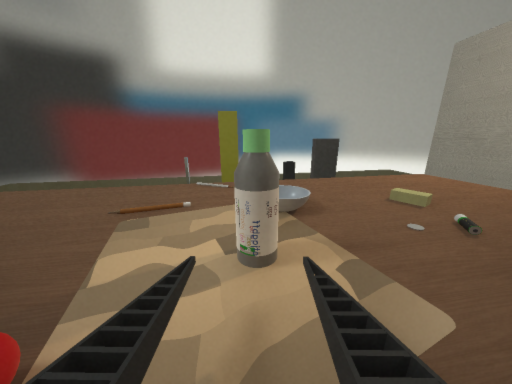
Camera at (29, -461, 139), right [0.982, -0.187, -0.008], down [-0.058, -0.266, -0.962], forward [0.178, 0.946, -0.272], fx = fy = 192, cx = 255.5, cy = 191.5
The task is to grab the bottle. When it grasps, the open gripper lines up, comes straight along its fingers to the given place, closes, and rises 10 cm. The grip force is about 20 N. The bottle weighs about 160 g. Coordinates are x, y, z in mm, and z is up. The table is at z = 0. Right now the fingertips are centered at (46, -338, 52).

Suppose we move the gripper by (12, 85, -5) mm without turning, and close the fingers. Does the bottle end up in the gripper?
Yes

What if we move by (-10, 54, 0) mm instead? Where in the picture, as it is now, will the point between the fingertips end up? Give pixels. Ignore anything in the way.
(231, 228)

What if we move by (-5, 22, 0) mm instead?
(238, 244)

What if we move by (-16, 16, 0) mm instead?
(225, 250)

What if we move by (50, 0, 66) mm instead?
(318, 167)
